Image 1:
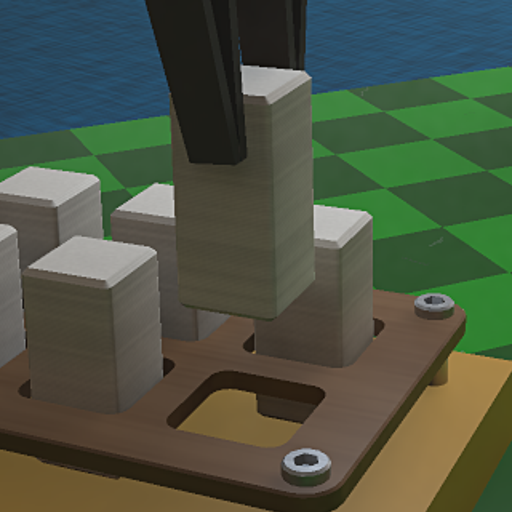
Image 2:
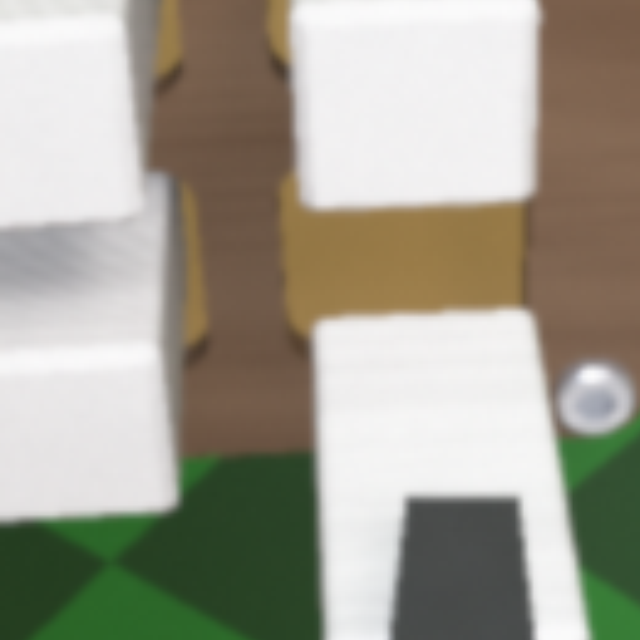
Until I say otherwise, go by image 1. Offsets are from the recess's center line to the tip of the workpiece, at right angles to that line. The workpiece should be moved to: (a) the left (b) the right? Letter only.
a
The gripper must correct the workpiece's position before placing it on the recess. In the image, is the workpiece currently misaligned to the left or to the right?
To the right
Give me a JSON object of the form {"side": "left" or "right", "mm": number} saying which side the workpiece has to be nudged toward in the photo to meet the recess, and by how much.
{"side": "left", "mm": 0.7}
